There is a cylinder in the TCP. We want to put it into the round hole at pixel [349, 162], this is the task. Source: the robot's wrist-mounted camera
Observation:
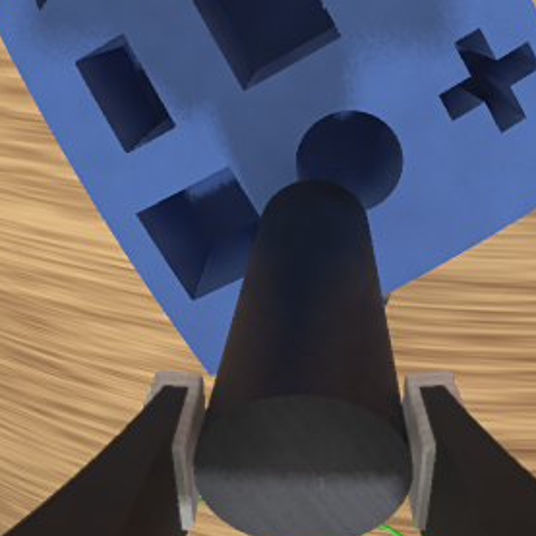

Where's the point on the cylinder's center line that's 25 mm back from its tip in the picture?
(312, 265)
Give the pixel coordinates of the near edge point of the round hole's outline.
(342, 110)
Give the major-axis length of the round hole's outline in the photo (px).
108
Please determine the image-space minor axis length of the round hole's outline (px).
102
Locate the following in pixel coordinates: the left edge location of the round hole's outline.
(296, 170)
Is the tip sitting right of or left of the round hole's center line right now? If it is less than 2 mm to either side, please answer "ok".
Left
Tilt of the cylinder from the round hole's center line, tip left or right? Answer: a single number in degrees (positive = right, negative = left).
2
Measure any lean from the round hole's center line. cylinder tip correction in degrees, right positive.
-2
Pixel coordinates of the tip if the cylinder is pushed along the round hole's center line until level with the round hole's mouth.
(313, 220)
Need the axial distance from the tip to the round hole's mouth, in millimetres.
8.8
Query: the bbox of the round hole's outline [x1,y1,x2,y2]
[296, 110, 402, 213]
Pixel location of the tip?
(314, 230)
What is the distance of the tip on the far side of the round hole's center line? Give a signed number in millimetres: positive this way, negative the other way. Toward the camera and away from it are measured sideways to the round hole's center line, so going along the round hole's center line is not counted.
16.3
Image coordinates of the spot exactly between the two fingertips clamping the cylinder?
(303, 417)
